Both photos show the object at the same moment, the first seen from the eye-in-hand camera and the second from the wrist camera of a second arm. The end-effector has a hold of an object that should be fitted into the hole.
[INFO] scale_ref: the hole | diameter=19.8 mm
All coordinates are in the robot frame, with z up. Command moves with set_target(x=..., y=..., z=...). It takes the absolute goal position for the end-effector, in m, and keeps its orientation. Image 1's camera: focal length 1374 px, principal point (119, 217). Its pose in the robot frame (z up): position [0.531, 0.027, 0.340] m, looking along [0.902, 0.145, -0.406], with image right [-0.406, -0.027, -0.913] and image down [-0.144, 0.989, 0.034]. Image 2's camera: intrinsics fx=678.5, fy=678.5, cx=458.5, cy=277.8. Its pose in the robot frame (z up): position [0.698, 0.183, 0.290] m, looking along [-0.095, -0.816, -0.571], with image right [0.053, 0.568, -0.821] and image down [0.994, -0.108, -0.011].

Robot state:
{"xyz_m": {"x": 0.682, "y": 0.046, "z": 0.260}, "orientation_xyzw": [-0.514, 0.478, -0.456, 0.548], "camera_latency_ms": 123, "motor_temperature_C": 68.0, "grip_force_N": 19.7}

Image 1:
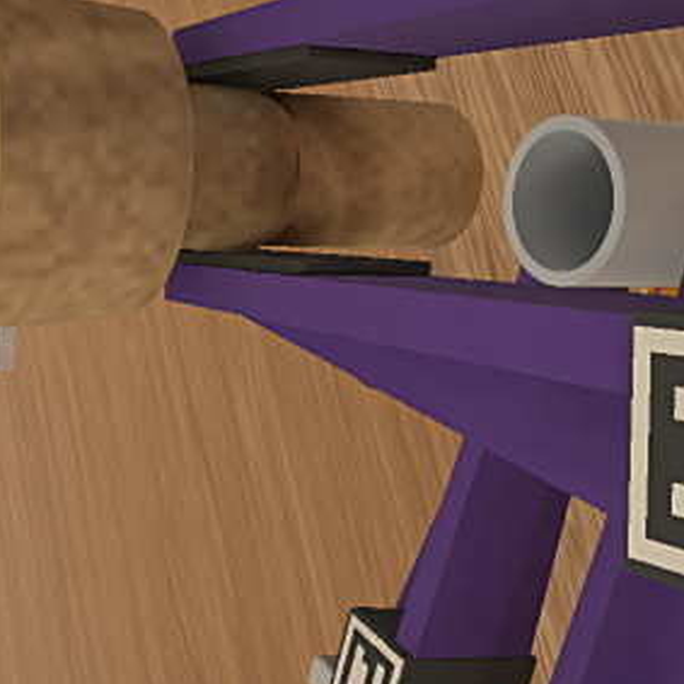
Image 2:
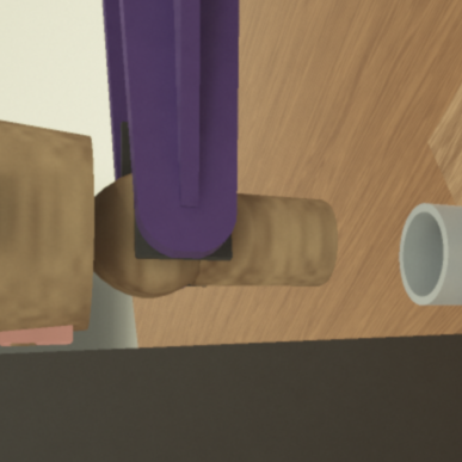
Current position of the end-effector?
{"x": 0.682, "y": 0.046, "z": 0.260}
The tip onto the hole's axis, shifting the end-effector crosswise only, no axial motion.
set_target(x=0.684, y=0.049, z=0.260)
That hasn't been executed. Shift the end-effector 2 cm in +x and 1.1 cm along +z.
set_target(x=0.702, y=0.046, z=0.271)
